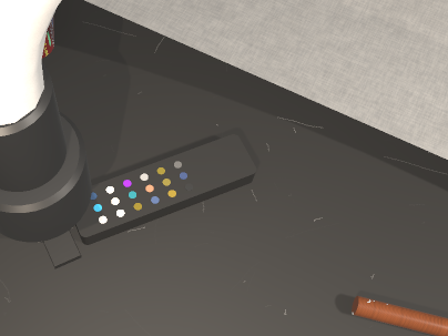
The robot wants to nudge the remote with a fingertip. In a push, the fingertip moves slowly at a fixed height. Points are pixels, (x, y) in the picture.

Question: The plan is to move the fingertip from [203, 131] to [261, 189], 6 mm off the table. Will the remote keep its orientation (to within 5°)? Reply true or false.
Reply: false
